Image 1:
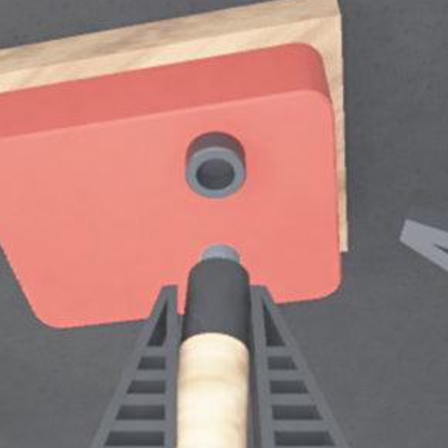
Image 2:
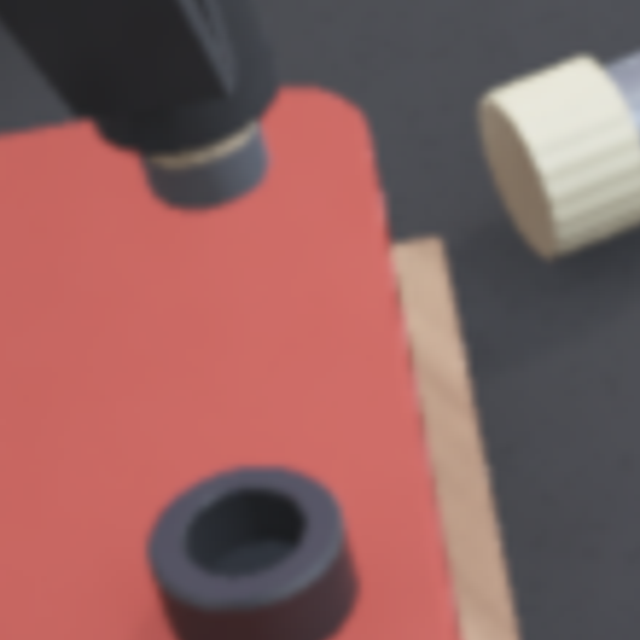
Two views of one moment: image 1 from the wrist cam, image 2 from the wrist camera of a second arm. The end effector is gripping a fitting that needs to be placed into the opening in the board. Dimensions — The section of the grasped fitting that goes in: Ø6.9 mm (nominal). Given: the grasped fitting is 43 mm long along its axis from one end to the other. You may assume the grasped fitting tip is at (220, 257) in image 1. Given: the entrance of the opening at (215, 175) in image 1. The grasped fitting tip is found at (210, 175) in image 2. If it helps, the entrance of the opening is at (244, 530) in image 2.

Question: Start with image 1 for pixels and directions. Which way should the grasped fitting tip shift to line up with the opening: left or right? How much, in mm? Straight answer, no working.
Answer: 0.7 mm left
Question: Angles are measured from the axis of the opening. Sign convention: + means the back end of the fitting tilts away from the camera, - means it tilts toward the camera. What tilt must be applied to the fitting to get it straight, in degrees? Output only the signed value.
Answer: -3
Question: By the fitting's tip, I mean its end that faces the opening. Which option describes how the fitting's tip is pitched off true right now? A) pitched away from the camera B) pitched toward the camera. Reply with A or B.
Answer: B
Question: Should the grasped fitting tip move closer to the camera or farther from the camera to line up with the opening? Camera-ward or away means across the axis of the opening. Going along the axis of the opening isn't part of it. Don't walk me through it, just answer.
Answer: farther
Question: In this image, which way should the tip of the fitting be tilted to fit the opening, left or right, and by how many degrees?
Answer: Left, 3 degrees
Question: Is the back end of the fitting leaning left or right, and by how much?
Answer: Left, 3°
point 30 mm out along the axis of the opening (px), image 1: (216, 280)
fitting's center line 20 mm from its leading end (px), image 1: (213, 352)
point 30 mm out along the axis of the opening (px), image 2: (135, 152)
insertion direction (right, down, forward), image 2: [0.05, 0.68, 0.73]
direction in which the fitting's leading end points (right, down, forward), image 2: [0.10, 0.71, 0.69]
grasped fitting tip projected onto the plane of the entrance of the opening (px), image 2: (305, 533)
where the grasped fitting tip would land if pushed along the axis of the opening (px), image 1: (218, 158)
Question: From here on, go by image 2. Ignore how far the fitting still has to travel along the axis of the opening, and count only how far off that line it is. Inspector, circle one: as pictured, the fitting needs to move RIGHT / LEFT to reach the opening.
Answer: Left
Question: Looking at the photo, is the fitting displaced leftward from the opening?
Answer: No
